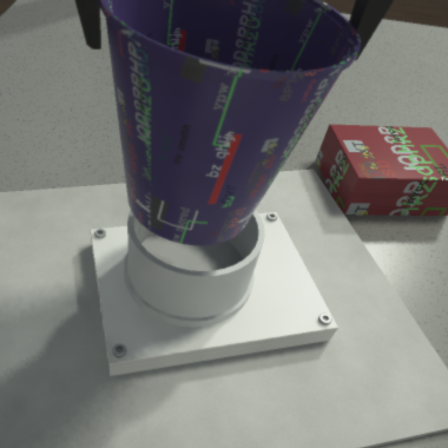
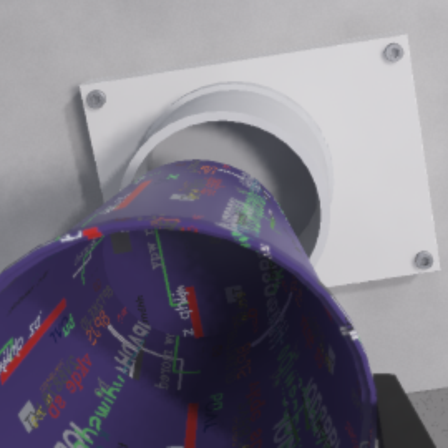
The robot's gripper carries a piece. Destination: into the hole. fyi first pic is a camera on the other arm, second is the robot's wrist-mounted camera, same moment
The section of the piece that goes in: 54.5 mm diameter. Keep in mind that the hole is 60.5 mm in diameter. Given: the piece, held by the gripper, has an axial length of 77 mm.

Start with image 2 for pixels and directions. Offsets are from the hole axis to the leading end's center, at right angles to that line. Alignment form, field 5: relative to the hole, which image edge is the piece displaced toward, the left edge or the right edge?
Left edge
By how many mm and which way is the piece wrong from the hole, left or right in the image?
4 mm left
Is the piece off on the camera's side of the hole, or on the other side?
the other side
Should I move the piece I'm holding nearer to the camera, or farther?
I should move it nearer.
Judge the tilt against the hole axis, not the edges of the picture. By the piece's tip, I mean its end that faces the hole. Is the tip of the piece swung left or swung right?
It's swung left.
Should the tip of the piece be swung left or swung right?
It should be swung right.
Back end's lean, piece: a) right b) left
a
